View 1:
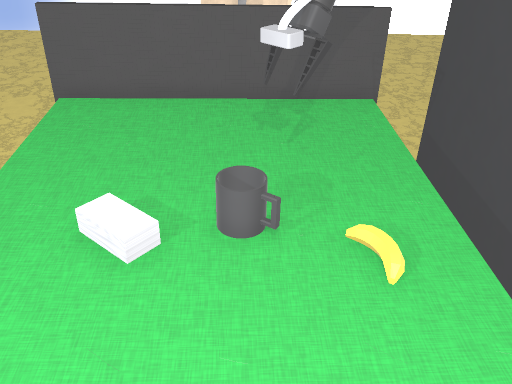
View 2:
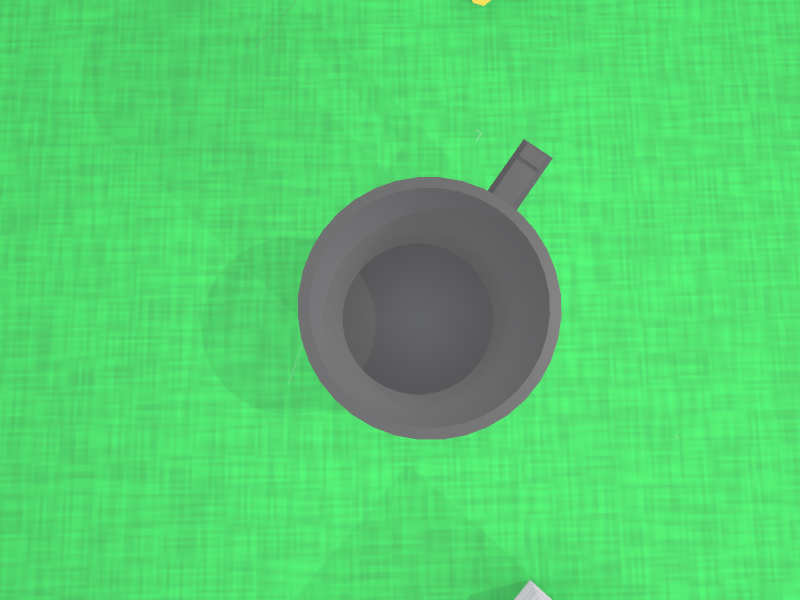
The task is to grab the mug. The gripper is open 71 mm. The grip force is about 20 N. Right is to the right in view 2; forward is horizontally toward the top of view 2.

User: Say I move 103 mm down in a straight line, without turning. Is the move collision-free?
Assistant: Yes.
